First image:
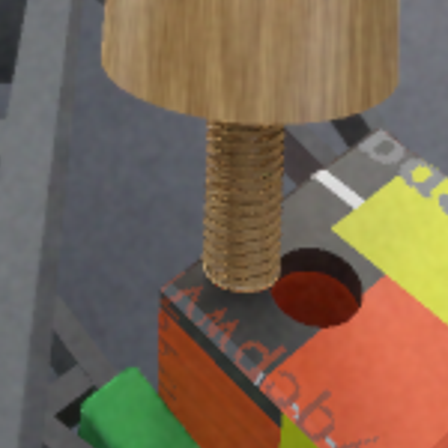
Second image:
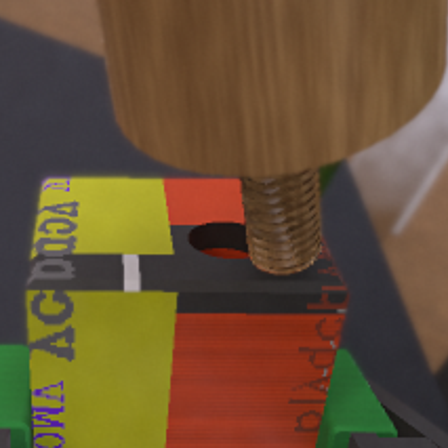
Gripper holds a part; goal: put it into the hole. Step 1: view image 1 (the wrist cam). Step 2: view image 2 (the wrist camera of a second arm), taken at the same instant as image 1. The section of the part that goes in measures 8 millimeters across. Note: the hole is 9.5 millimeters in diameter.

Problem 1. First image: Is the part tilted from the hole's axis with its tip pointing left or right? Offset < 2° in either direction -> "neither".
Right

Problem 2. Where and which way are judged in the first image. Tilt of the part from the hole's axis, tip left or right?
Right

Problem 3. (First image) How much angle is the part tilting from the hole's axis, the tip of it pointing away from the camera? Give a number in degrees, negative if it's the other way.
-20
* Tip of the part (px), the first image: (240, 271)
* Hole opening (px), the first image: (315, 286)
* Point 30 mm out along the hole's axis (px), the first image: (341, 59)
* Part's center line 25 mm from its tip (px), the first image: (248, 35)
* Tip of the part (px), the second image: (284, 250)
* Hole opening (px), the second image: (228, 239)
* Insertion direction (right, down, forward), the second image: [0.00, 0.80, 0.60]
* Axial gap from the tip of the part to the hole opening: 1.4 mm
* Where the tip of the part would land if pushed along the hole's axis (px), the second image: (282, 261)
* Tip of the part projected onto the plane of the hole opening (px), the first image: (240, 281)

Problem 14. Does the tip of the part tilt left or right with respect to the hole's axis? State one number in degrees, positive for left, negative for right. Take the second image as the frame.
-10

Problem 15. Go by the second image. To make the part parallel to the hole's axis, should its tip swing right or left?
Left

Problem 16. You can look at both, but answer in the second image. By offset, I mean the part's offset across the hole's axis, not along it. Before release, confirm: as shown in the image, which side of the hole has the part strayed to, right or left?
Right

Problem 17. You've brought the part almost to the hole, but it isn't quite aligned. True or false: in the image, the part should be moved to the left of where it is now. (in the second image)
True

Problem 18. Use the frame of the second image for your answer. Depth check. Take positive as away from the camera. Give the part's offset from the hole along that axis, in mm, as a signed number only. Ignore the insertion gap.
-4.0

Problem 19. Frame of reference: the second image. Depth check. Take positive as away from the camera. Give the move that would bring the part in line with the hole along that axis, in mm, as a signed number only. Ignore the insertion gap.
+4.0
